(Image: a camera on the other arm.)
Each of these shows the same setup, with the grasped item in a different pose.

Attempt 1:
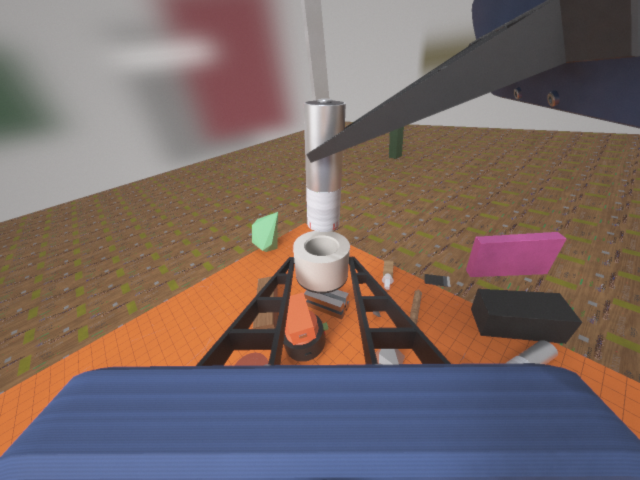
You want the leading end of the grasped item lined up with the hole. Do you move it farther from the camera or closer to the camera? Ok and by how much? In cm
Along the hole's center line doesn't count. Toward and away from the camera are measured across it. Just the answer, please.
0.8 cm closer
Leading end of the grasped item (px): (323, 223)
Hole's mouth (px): (321, 245)
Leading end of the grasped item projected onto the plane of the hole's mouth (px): (323, 238)
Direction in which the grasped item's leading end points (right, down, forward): [0.00, 0.82, 0.58]

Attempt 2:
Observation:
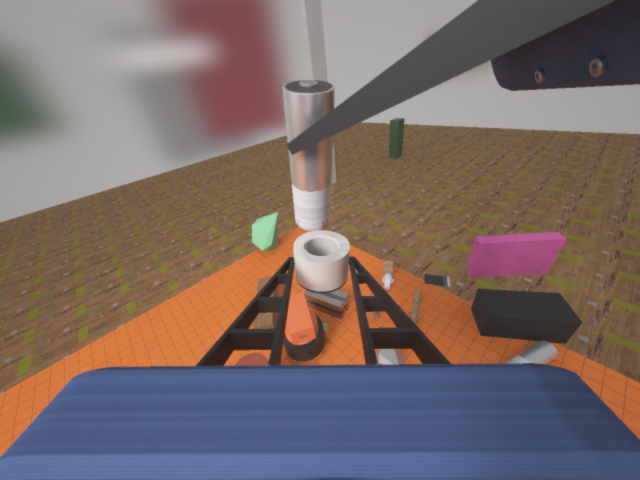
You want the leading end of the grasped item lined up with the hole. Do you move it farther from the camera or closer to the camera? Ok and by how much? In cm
0.2 cm farther
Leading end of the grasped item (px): (312, 219)
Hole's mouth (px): (321, 245)
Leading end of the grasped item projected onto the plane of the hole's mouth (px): (313, 247)
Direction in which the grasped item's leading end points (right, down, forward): [0.00, 0.70, 0.71]

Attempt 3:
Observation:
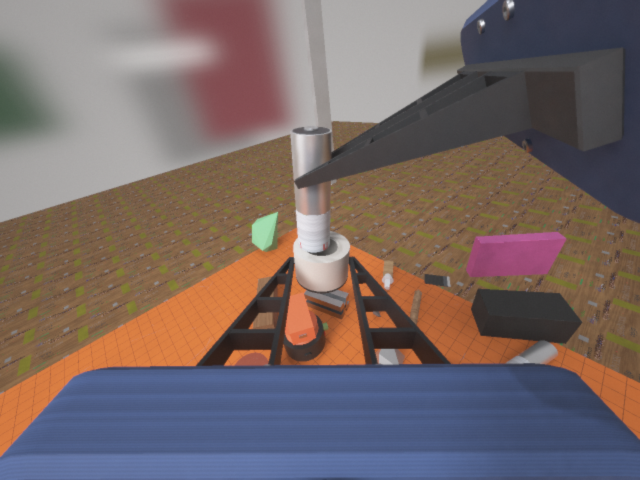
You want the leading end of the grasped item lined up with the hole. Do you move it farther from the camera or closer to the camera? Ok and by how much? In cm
0.2 cm closer
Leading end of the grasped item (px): (314, 243)
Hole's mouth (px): (321, 245)
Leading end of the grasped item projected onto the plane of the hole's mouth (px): (314, 243)
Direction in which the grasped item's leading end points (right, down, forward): [0.01, 0.82, 0.57]

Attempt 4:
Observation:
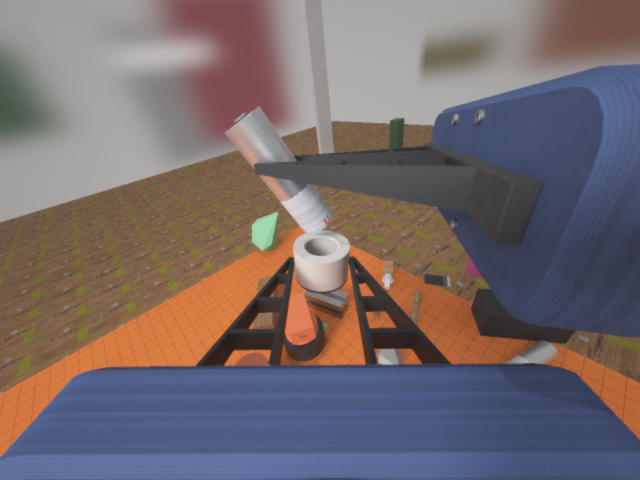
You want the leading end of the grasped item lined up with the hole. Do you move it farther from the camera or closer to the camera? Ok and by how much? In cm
0.1 cm closer
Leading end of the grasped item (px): (318, 222)
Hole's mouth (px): (321, 245)
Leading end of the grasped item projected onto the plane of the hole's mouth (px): (319, 243)
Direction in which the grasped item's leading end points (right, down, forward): [0.53, 0.68, 0.51]

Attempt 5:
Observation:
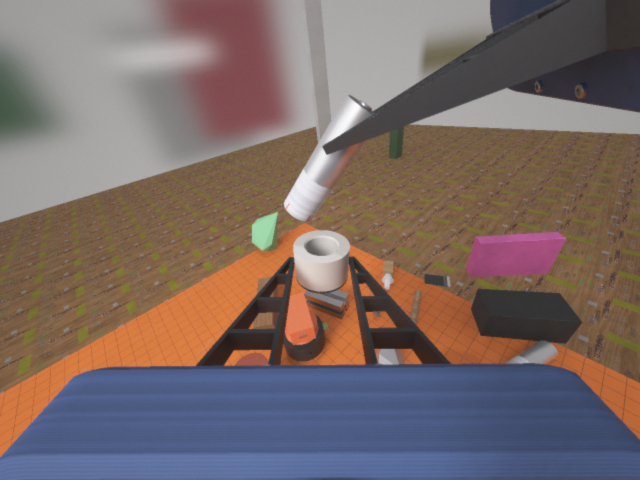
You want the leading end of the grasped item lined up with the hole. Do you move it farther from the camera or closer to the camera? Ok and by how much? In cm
1.1 cm closer
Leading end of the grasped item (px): (298, 210)
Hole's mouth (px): (321, 245)
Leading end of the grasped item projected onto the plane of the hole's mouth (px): (300, 236)
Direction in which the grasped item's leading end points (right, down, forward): [-0.51, 0.67, 0.54]

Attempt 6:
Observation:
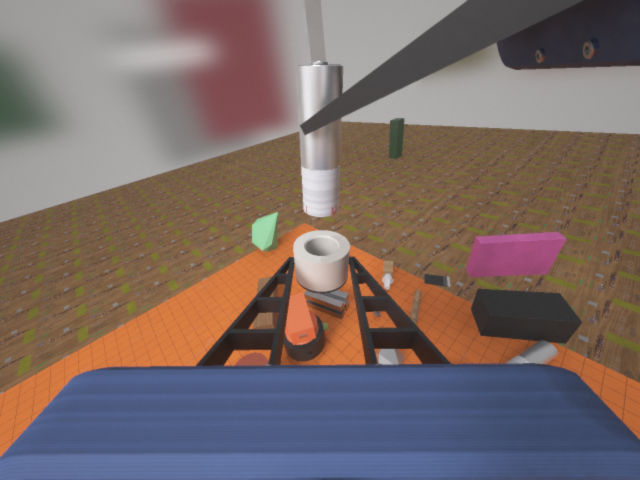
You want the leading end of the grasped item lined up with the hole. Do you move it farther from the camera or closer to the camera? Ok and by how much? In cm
0.0 cm
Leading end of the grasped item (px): (321, 209)
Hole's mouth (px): (321, 245)
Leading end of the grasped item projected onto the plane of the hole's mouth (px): (321, 245)
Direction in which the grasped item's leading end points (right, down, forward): [0.01, 0.83, 0.56]

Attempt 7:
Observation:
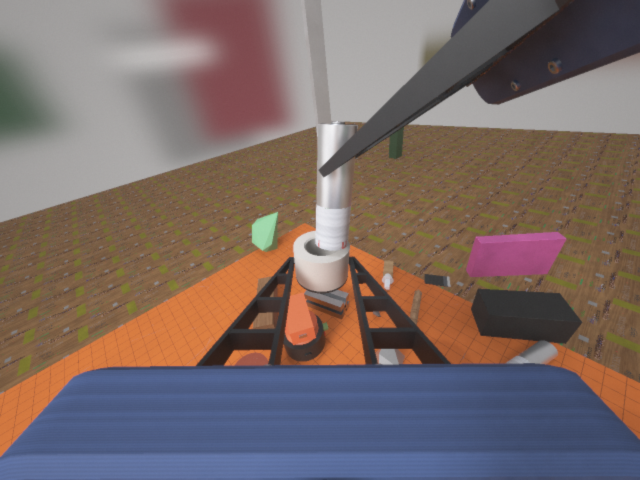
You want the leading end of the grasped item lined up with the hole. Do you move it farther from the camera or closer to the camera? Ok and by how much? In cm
0.1 cm farther
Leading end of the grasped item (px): (331, 243)
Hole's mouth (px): (321, 245)
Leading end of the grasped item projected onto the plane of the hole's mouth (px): (331, 246)
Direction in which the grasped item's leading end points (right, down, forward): [-0.03, 0.90, 0.43]

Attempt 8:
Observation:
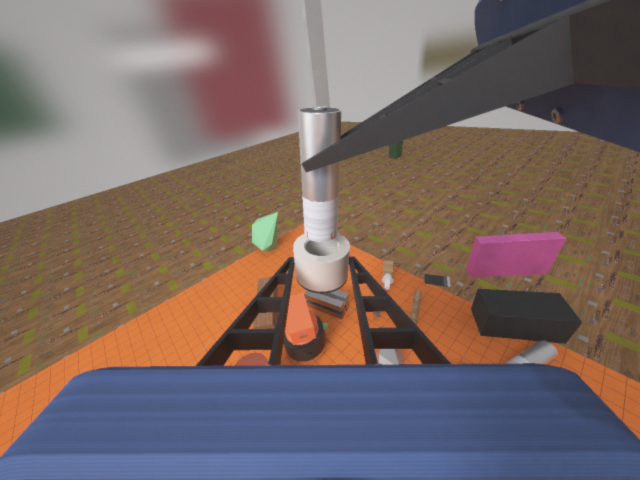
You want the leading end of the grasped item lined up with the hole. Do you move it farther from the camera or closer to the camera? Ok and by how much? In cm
0.0 cm
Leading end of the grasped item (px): (321, 233)
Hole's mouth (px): (321, 245)
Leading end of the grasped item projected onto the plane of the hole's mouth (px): (321, 245)
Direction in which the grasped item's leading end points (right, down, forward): [0.01, 0.83, 0.56]
